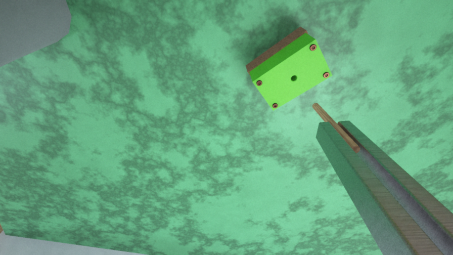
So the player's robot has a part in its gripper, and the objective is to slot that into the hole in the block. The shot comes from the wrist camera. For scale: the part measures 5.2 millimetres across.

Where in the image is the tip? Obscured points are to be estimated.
[315, 105]

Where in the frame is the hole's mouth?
[294, 78]

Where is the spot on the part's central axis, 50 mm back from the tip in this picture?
[341, 135]

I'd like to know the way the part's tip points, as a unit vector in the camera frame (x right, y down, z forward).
[0.07, -0.45, 0.89]

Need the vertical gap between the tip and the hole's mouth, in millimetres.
69 mm

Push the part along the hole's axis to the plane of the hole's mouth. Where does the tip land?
[291, 73]

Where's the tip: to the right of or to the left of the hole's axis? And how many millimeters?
left, 4 mm

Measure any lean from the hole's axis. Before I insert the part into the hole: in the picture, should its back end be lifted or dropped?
Dropped

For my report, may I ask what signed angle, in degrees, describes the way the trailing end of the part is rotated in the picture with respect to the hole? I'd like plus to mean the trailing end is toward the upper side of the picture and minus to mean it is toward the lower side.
+9°

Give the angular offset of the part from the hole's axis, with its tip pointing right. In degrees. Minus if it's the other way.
+5

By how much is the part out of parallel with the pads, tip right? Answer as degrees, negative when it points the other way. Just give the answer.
+5

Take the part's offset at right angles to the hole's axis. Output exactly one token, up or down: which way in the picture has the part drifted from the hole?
up

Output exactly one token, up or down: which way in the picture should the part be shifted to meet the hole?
down
